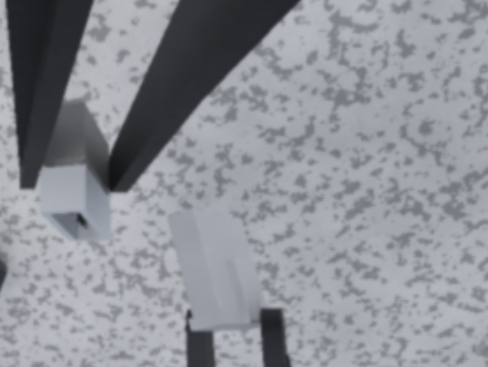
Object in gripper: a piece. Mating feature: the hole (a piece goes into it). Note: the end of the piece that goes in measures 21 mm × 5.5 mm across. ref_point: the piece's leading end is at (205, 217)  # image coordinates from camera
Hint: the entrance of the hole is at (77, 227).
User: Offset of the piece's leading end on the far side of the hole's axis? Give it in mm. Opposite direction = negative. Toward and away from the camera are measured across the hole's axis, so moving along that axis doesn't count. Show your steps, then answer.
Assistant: Leading end at (205, 217), hole at (77, 227)
Gap along the axis ≈ 1.9 mm
Pushed straight in, it lands at (205, 207)
Its miss has a component of 17.2 px nearer to the camera
Scale that way ≈ 1.37 px/mm
Offset = 17.2 / 1.37 = 12.6 mm
Answer: -12.6
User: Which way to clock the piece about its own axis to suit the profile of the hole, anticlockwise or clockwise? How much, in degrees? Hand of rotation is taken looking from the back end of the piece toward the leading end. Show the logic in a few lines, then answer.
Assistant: Across its leading end, its midline runs from (192, 221) to (219, 212)
Matched to the hole, that would run from (190, 220) to (220, 213)
So it's rolled about 22° anticlockwise
Answer: Clockwise, 22°
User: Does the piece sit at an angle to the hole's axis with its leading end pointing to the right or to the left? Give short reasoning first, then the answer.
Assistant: Leading end at (205, 217)
20 mm back along its center line: (234, 323)
If it were straight, that would be at (212, 325)
The difference has a component of 22.5 px to the right
At about 5.88 px/mm, that's 22.5 / 5.88 = 3.8 mm
Its back end leans asin(3.8 / 20) = 11° that way, so its leading end points to the left
Answer: Left
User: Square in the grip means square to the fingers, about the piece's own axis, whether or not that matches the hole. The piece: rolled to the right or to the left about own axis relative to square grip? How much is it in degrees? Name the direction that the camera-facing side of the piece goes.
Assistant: Left, 17°
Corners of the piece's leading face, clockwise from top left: (165, 215), (193, 205), (242, 218), (216, 227)
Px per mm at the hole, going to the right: 4.8
